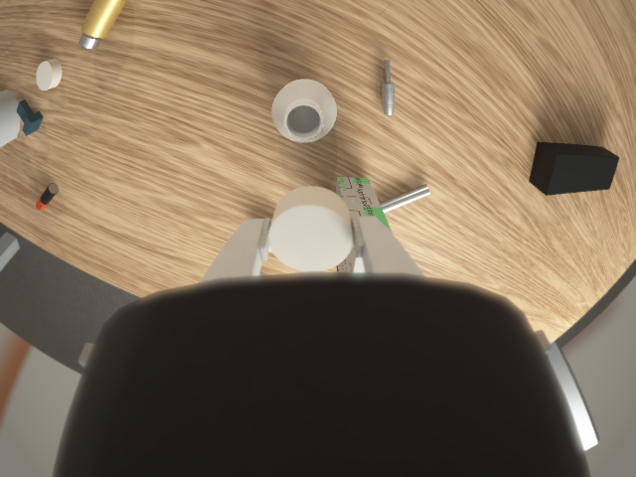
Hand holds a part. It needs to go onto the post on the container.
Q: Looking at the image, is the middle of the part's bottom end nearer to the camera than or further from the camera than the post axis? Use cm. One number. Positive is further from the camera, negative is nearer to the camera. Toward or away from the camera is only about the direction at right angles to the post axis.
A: 2.15
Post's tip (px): [303, 121]
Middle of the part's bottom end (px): [311, 219]
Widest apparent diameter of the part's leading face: 76 px
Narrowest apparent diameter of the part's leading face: 63 px
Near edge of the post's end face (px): [303, 102]
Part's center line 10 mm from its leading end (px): [310, 236]
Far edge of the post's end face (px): [303, 140]
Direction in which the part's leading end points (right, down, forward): [0.02, -0.61, 0.79]
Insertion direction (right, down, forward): [-0.04, -0.61, 0.79]
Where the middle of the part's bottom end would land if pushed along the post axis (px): [310, 156]
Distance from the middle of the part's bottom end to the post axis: 2.18 cm
